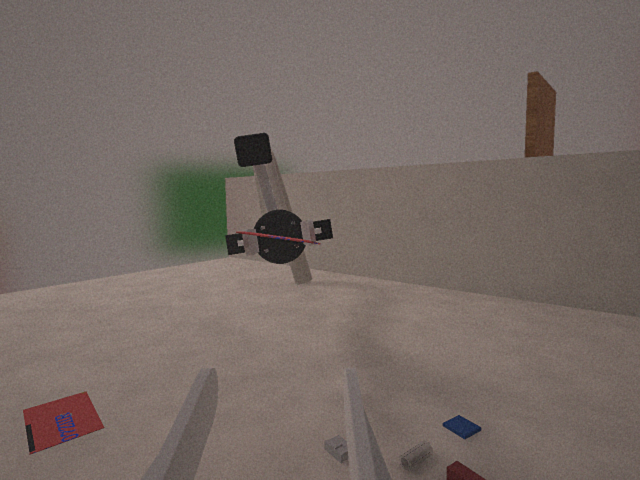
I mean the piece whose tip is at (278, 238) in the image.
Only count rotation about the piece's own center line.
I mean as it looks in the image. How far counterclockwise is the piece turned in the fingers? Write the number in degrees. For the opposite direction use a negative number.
-17

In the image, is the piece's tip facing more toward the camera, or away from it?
Toward

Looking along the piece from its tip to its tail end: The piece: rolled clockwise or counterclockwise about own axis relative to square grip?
Clockwise
